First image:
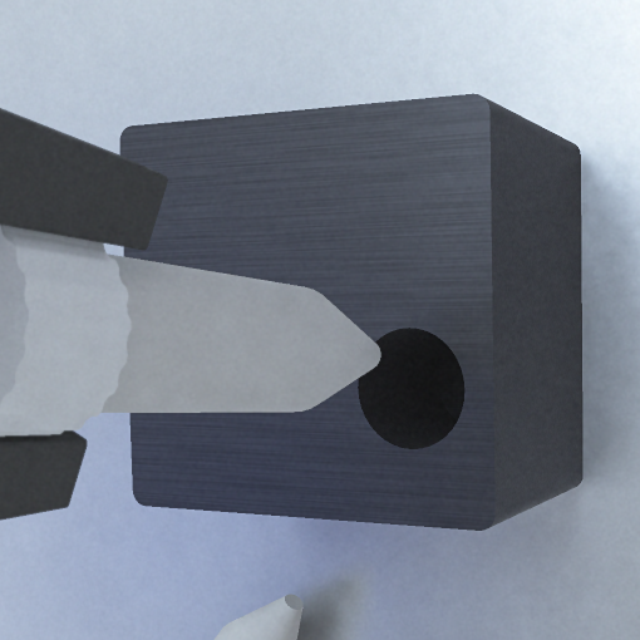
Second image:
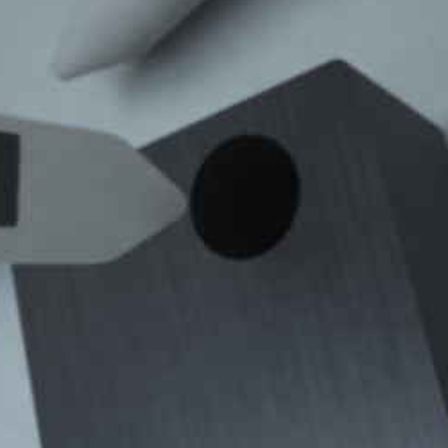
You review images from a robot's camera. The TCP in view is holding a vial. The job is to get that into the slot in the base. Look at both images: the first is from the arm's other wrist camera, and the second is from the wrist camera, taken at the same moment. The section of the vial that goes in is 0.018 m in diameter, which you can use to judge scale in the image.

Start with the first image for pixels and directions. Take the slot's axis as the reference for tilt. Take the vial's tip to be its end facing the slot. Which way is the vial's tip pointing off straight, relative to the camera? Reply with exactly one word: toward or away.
toward

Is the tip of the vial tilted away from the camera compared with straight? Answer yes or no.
no

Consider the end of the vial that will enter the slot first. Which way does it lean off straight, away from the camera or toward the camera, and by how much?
Toward the camera, 5°

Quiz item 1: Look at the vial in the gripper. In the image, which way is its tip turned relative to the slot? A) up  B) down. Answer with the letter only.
B

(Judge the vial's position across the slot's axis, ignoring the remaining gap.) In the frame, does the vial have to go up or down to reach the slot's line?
It has to go down in the frame.

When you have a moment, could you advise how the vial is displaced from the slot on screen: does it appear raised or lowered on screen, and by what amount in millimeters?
Raised, 6.1 mm
